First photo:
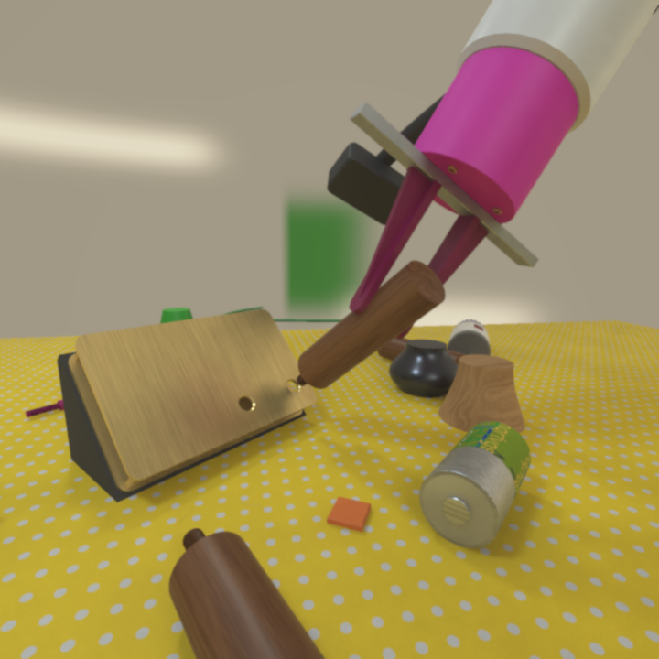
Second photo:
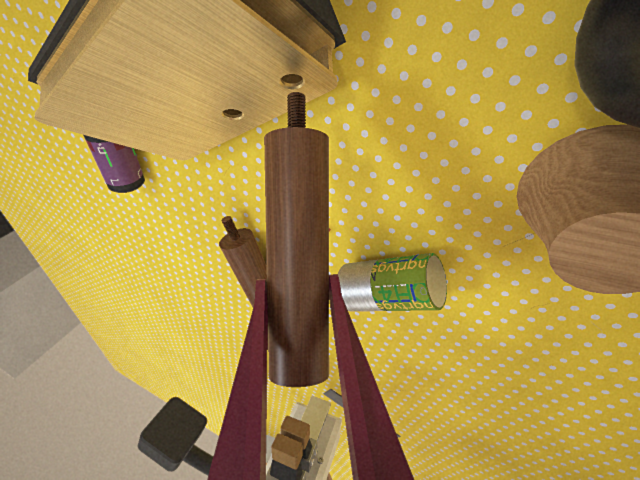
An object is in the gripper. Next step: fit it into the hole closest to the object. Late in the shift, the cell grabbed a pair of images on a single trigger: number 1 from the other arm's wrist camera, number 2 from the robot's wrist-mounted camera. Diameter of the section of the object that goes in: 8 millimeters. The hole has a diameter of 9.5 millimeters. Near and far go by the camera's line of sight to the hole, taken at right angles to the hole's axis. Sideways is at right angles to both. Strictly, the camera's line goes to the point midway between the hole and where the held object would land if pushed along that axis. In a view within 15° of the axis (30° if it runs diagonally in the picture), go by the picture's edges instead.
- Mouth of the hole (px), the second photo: (292, 81)
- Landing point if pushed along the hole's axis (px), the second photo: (295, 80)
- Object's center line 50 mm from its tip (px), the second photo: (297, 213)

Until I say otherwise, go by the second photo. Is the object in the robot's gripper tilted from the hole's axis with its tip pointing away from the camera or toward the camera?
Toward

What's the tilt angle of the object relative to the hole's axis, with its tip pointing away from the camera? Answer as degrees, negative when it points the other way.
-5
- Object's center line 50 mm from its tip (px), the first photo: (344, 346)
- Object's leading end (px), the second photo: (296, 96)

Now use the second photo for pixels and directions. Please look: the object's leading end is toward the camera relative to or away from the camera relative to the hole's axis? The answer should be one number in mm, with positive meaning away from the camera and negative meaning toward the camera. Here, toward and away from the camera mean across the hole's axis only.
-0.8
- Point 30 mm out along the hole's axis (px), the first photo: (318, 364)
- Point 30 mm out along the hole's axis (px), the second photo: (295, 148)
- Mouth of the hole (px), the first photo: (293, 385)
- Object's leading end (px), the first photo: (301, 380)

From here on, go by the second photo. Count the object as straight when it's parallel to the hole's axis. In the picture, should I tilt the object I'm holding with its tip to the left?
Yes
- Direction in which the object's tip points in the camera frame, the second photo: [-0.01, -1.00, 0.04]
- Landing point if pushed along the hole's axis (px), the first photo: (295, 385)

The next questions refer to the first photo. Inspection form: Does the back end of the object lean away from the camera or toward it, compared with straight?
The back end leans 5° toward the camera.

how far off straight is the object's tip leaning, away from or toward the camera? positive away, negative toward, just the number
+5°
